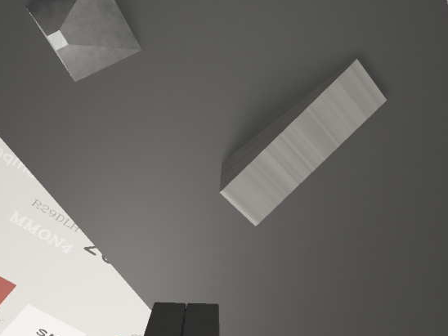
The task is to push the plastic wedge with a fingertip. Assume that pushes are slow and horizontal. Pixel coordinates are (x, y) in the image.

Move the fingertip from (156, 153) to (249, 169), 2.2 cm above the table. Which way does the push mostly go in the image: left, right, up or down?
right

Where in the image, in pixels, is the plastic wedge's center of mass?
(283, 154)

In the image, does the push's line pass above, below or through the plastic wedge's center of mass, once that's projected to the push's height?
Below it

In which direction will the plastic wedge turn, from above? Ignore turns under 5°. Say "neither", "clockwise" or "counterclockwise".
counterclockwise
